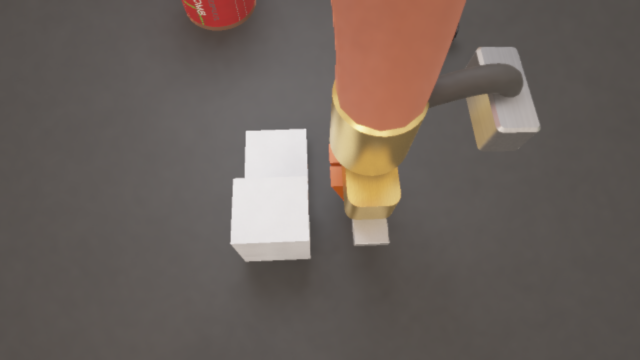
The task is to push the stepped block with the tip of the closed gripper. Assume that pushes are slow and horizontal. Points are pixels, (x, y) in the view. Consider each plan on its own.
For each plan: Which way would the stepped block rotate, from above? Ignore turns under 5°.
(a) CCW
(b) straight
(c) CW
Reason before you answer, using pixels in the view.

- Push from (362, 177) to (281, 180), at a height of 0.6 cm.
Center of mass: (275, 205)
Looking along the push, its line passes 2.9 cm right of the center of mass.
Pushing on the right turns it counterclockwise.
Answer: a

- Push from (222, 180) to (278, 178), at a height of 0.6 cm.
Center of mass: (275, 205)
Looking along the push, its line passes 3.0 cm left of the center of mass.
Pushing on the left turns it clockwise.
Answer: c

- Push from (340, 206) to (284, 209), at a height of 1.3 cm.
Center of mass: (275, 205)
The line of the push goes through the center of mass.
That leaves almost no lever to turn it.
Answer: b
